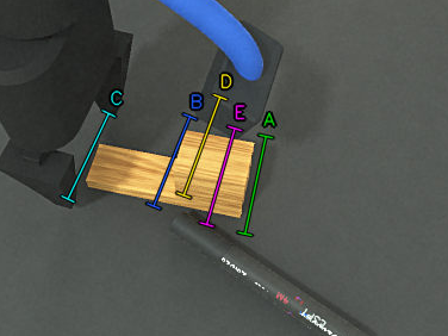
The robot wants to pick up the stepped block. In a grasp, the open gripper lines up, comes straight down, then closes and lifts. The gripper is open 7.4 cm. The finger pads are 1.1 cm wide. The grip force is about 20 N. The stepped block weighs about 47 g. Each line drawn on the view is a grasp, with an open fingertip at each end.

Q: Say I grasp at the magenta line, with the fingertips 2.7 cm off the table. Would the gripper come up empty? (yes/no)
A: no
